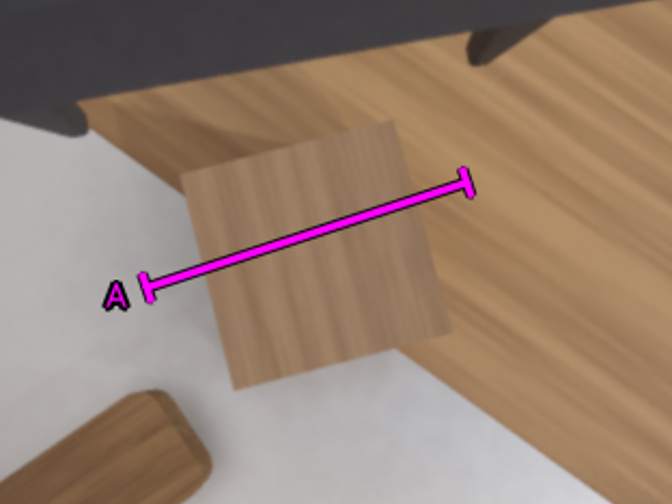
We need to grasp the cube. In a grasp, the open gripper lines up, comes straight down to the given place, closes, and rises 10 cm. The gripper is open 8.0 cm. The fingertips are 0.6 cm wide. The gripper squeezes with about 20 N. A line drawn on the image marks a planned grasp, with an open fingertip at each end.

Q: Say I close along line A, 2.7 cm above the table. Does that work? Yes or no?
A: Yes
